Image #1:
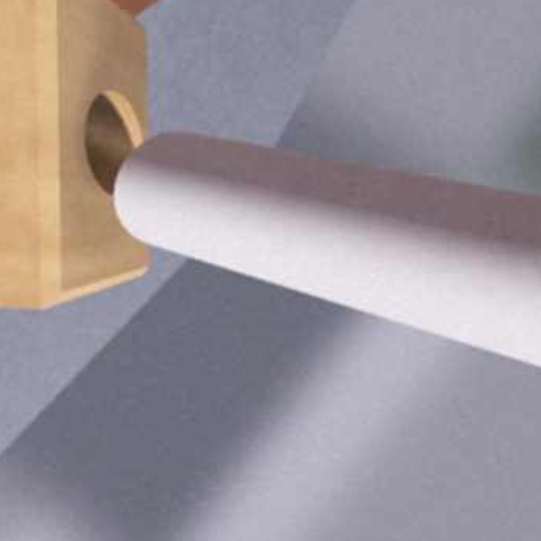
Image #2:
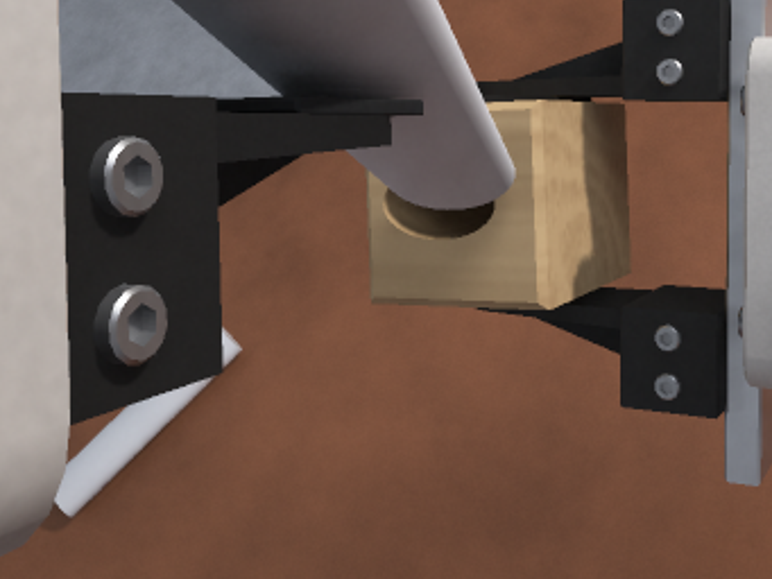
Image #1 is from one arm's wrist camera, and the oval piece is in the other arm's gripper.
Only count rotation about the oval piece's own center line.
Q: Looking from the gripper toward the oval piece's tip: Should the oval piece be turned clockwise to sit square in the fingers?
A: no

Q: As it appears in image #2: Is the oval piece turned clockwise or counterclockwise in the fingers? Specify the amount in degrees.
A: clockwise, 2.3°

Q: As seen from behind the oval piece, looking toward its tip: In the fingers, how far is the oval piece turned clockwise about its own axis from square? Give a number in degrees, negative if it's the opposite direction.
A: 2.3

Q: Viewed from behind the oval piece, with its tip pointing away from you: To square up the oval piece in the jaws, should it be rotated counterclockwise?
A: yes
